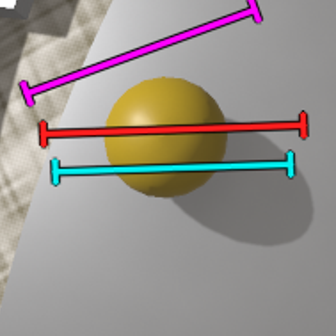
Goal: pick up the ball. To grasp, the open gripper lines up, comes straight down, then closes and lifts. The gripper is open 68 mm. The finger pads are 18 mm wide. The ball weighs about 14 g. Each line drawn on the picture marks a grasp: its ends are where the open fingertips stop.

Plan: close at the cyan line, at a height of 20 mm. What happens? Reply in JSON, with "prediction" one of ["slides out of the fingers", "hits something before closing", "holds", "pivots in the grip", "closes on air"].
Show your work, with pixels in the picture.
Open fingertips: (55, 171) and (290, 164)
Way in: clear.
The fingers overlap it by 15 mm from their tips.
Width at the pads: 34 mm
Once gripped, the pads press on it about 15° from head-on.
Weight: about 14 g
Center of mass: (165, 137), 8 mm horizontally from the middle of where it's gripped
The pads can hold that.
Answer: {"prediction": "holds"}
